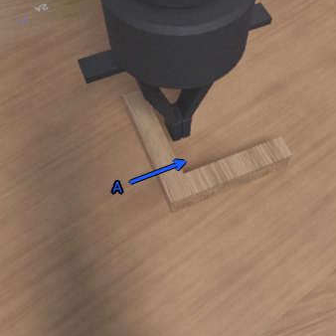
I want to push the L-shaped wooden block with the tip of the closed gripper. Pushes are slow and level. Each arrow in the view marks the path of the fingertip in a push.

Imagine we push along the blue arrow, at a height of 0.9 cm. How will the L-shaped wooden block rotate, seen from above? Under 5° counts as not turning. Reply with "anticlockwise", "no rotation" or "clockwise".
no rotation
